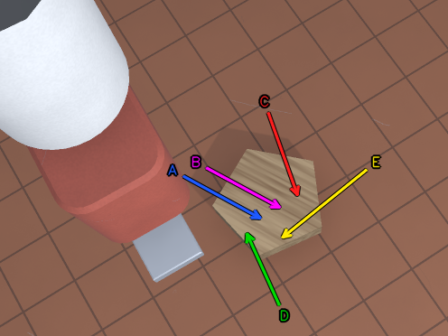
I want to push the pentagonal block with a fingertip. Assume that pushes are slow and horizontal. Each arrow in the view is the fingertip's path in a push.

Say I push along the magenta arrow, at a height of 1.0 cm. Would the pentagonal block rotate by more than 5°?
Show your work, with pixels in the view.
The push goes from [207, 168] to [279, 207].
In the view, it goes mostly right.
The center of mass is at [271, 202].
The push's line passes through the center of mass.
Pushing right, through the center of mass, slides it with almost no turn.
Answer: No
